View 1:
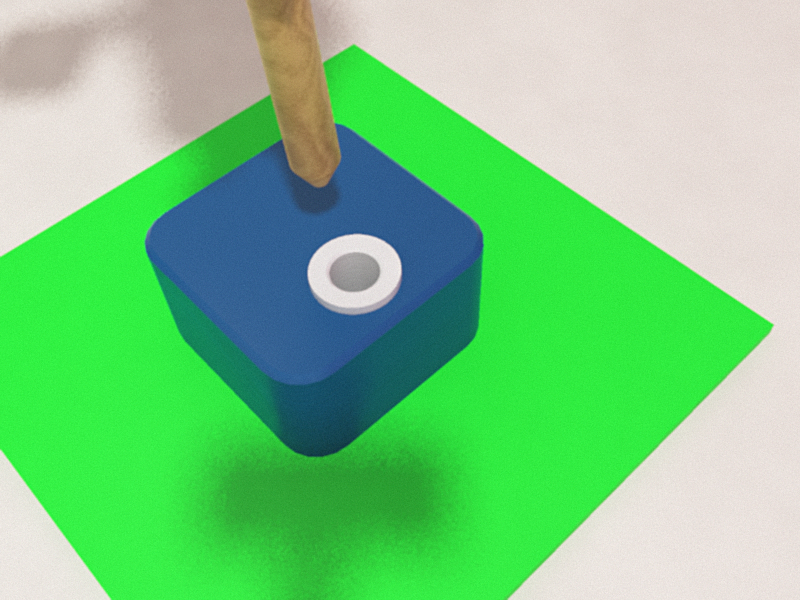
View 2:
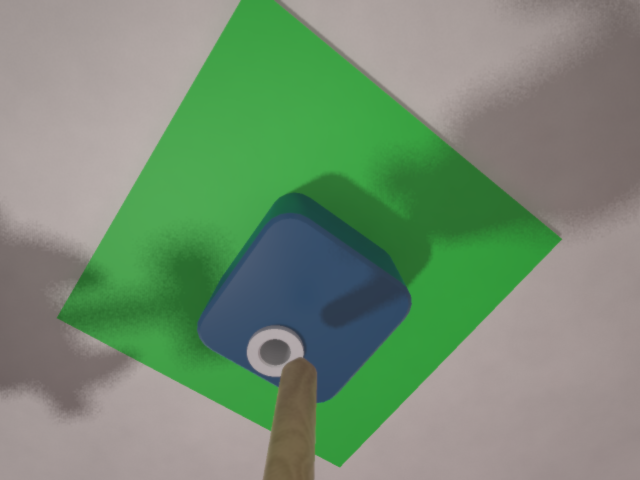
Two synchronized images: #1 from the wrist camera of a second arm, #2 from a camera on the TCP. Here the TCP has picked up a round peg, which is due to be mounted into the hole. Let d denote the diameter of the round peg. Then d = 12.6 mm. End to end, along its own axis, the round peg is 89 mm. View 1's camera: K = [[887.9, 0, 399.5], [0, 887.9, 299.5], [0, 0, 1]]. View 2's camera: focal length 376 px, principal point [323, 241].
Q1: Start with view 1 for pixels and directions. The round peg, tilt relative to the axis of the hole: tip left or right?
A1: Right

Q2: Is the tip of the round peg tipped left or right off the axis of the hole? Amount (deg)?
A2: 3° right

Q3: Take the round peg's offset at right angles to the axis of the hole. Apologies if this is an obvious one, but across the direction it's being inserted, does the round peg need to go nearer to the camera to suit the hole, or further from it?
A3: nearer

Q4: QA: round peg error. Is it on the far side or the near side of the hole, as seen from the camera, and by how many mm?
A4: Far side, 14.1 mm

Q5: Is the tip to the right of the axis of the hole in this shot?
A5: No
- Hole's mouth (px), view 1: [354, 270]
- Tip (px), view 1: [319, 180]
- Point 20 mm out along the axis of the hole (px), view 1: [348, 217]
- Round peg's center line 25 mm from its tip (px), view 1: [302, 104]
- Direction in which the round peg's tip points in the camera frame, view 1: [0.09, 0.58, 0.81]
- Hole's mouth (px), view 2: [275, 353]
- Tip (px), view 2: [300, 362]
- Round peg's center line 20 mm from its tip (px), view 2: [296, 399]
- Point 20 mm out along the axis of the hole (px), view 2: [270, 385]
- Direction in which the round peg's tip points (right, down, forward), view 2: [0.00, -0.28, 0.96]
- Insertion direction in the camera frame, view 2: [-0.03, -0.33, 0.94]
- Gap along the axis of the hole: 19.4 mm
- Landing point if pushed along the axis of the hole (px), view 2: [301, 333]
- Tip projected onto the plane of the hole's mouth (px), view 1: [327, 232]

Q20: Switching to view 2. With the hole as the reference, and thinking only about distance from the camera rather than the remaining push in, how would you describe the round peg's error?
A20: Closer to the camera than the target

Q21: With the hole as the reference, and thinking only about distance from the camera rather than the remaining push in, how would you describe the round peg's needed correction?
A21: Further from the camera

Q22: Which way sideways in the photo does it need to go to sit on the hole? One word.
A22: left
